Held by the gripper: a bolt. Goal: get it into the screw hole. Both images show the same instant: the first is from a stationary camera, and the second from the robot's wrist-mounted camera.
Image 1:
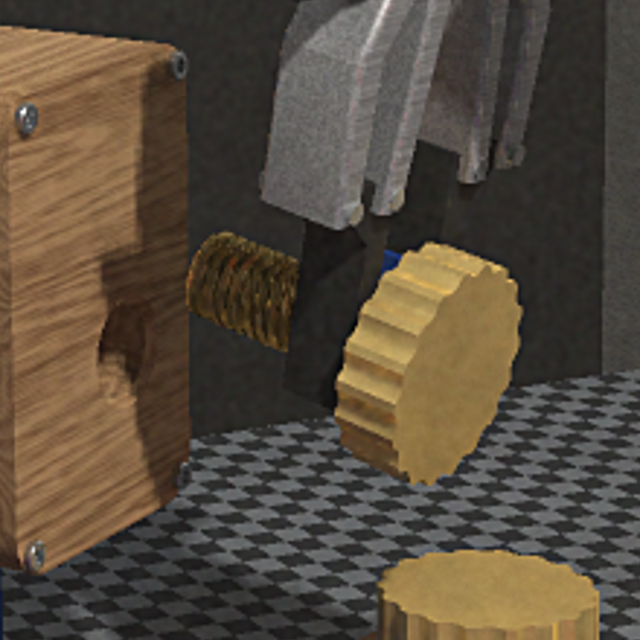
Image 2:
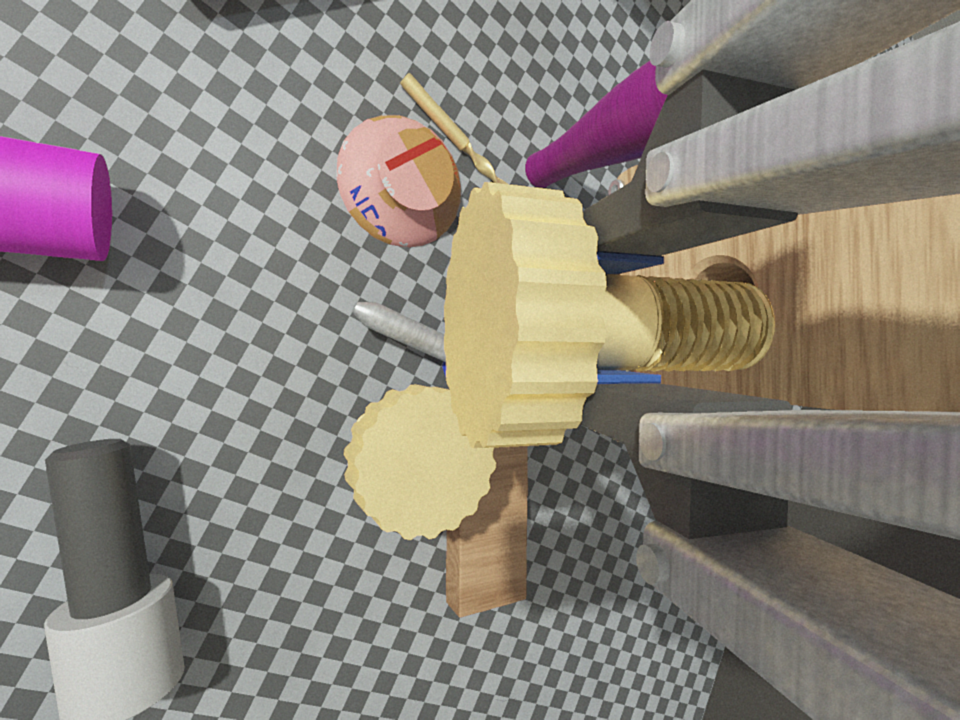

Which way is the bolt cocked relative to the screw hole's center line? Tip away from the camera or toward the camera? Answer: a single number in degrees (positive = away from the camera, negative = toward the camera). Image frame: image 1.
1
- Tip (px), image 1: (210, 272)
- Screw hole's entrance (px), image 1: (127, 351)
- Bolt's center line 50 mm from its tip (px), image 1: (407, 354)
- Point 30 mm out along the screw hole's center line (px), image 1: (247, 373)
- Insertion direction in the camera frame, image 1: [-0.79, -0.08, 0.61]
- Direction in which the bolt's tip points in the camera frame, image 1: [-0.73, -0.28, 0.63]
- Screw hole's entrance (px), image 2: (715, 302)
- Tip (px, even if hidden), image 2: (739, 326)
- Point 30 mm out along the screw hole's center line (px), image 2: (634, 306)
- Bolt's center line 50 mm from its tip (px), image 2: (532, 320)
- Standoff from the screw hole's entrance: 17.5 mm
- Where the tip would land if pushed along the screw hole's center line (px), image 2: (786, 322)
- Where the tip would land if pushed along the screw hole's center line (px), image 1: (141, 261)
